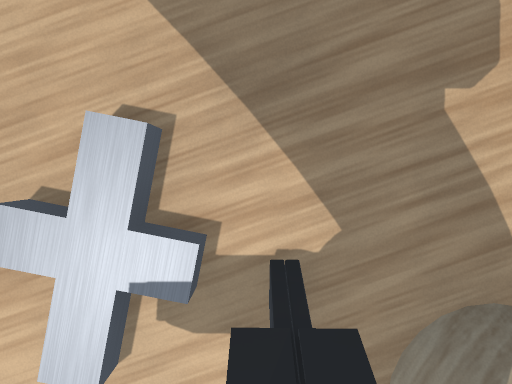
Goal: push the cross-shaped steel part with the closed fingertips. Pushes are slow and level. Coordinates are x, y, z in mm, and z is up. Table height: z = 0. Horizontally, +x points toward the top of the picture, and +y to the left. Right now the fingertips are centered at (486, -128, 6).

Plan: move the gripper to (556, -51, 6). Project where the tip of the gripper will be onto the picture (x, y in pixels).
(61, 81)

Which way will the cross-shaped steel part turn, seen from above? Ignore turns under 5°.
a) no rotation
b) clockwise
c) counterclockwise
c

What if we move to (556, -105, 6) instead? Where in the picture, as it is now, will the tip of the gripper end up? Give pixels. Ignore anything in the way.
(218, 83)
